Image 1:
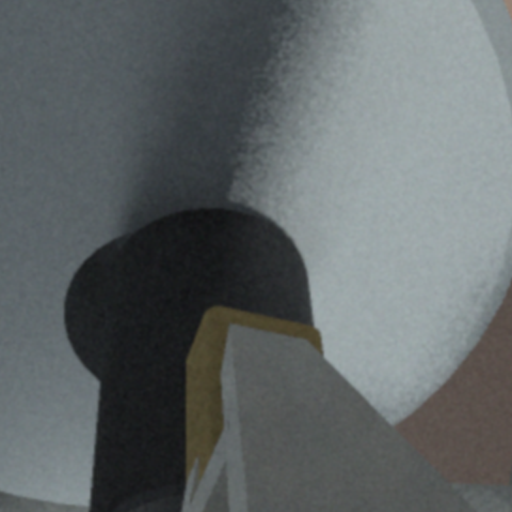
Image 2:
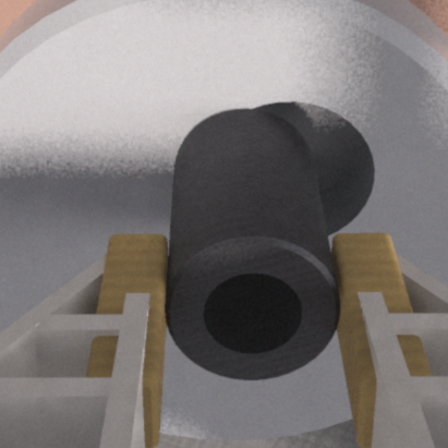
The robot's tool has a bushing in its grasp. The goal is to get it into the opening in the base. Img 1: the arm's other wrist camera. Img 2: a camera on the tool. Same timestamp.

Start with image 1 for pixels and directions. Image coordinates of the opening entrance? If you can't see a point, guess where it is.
[179, 324]
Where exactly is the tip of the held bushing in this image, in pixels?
[207, 287]
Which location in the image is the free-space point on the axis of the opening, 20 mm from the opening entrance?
[157, 493]
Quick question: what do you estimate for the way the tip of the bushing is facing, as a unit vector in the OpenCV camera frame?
[0.06, -0.63, 0.78]
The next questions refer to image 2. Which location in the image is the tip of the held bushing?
[244, 172]
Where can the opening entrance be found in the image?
[288, 176]
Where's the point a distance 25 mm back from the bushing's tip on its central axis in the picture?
[251, 295]
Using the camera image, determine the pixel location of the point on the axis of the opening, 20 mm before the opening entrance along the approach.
[290, 283]
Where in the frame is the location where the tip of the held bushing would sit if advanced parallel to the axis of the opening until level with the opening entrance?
[244, 167]
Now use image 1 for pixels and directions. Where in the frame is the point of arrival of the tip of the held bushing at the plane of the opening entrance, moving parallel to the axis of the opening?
[208, 280]
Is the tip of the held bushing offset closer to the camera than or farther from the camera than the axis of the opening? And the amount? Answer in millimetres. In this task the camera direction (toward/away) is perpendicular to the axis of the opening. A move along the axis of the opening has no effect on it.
Closer, 5.0 mm
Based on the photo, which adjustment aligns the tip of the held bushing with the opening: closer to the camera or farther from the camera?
Farther
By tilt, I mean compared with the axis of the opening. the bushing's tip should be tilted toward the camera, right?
no
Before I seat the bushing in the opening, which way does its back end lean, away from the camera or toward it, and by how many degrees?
Away from the camera, by 4 degrees.
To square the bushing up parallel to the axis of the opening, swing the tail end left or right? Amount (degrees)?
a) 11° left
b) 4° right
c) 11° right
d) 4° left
d
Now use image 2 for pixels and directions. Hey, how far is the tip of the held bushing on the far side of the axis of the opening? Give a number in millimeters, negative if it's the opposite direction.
-1.1
